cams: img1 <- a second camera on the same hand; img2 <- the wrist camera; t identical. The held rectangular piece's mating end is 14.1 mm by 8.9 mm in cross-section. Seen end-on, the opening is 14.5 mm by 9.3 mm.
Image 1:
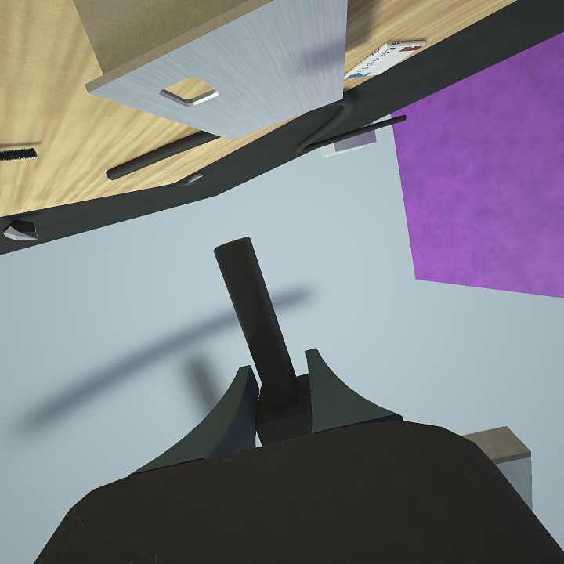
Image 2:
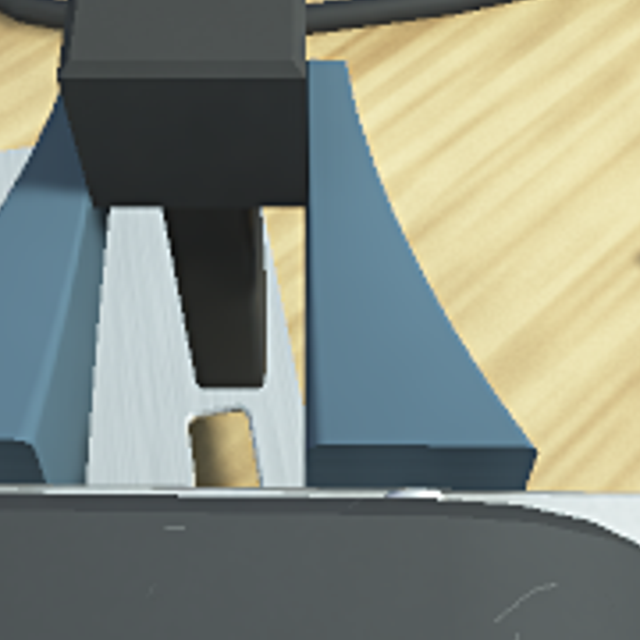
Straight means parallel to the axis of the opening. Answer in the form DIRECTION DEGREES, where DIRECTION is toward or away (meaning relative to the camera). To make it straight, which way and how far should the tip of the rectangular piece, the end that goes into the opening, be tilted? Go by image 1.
toward 5
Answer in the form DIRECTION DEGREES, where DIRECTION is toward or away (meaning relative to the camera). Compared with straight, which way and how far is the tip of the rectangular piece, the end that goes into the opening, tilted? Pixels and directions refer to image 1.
away 5
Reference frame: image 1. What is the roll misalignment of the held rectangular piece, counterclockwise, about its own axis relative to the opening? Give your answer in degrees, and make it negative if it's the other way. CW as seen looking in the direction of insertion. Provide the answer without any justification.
-11
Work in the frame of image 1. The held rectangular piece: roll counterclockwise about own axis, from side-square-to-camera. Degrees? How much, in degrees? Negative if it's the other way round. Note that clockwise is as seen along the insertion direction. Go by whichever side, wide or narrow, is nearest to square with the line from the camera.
12
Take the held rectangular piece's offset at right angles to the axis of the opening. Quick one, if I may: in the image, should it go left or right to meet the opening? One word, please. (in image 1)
right
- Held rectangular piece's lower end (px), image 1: (232, 241)
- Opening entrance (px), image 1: (191, 93)
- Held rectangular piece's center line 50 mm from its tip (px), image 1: (283, 389)
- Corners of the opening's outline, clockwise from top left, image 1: (158, 92), (193, 76), (219, 93), (189, 106)
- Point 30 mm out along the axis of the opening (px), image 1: (230, 211)
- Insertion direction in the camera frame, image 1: [-0.28, -0.92, -0.29]
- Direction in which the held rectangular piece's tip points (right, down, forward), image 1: [-0.30, -0.93, -0.21]
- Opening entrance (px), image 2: (223, 455)
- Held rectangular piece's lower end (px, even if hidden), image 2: (232, 339)
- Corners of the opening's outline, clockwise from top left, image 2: (186, 416), (246, 405), (261, 497), (199, 508)
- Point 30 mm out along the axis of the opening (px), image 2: (216, 364)
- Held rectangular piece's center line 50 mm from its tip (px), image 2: (206, 135)
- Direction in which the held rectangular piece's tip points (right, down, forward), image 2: [0.02, 0.61, 0.79]
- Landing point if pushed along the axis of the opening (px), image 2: (238, 458)
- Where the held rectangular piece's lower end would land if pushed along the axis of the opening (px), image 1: (182, 95)
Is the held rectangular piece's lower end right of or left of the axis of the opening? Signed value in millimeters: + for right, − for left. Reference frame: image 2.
2.3
